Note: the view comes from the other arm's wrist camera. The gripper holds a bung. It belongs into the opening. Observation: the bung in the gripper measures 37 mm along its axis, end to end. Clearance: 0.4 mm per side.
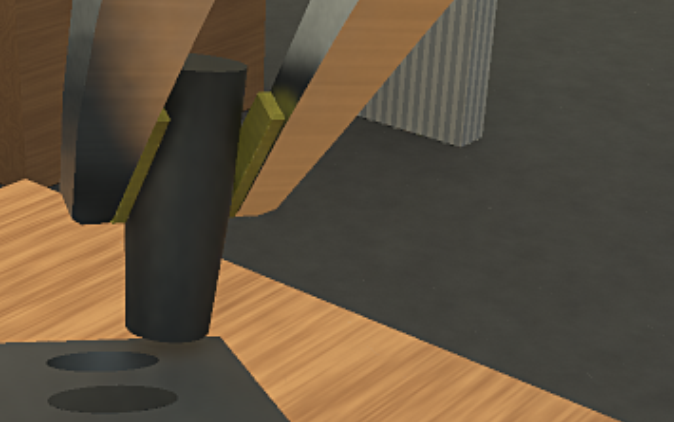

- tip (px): (167,328)
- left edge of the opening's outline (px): (46,362)
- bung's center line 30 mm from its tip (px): (185,113)
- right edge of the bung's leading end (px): (208,330)
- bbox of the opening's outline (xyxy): [46, 351, 159, 371]
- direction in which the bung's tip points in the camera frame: [-0.10, 0.94, 0.31]
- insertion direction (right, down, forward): [0.01, 0.99, 0.14]
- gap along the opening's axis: 3.7 mm
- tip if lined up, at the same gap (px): (102,334)
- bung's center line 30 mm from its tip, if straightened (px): (164,109)
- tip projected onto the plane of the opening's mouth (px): (167,354)

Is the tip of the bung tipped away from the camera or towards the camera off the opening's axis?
away

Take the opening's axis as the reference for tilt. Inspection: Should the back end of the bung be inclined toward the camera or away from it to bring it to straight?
The back end should be inclined 11° away from the camera.

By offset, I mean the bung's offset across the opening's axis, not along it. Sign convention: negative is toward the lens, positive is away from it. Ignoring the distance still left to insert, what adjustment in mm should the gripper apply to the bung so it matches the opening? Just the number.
-4.2

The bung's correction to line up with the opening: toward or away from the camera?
Toward
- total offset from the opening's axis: 9.8 mm
